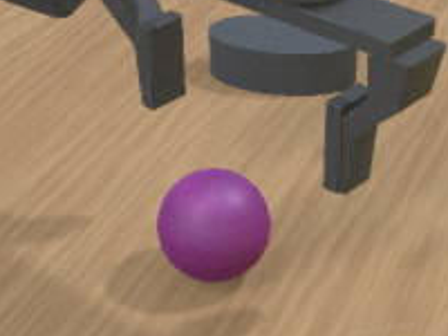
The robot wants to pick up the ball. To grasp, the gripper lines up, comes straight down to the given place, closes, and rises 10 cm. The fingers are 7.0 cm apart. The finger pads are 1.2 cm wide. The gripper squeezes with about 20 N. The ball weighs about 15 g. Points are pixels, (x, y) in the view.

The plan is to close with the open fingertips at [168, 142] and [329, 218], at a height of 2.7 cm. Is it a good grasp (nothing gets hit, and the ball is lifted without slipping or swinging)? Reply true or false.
false
